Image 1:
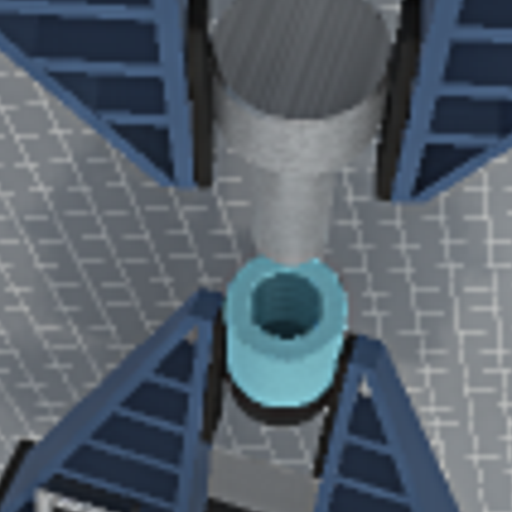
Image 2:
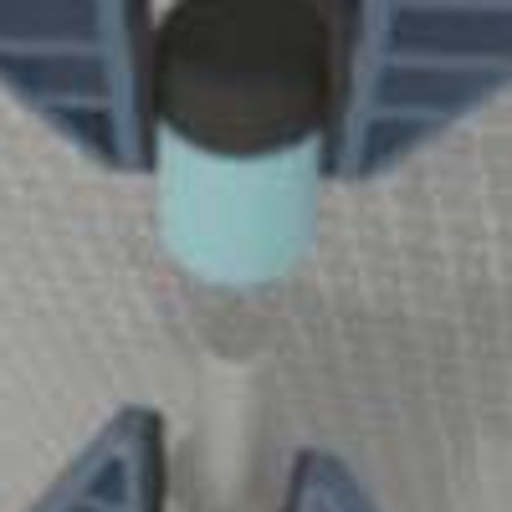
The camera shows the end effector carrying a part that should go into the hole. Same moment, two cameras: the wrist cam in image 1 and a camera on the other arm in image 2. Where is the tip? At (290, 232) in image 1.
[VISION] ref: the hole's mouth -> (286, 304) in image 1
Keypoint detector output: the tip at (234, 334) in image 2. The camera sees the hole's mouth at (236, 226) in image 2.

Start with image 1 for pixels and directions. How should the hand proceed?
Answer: Move the part 0.9 mm closer to the camera. Then guide it straight in.
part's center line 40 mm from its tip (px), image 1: (301, 57)
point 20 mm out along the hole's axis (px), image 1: (290, 241)
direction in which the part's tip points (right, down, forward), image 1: [0.00, 0.50, 0.87]
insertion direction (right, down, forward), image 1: [0.00, 0.50, 0.87]
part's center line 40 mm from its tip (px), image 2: (227, 510)
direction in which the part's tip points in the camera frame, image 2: [0.00, -0.70, -0.72]
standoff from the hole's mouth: 20.5 mm
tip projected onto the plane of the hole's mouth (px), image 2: (239, 220)
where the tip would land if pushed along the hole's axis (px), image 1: (285, 298)
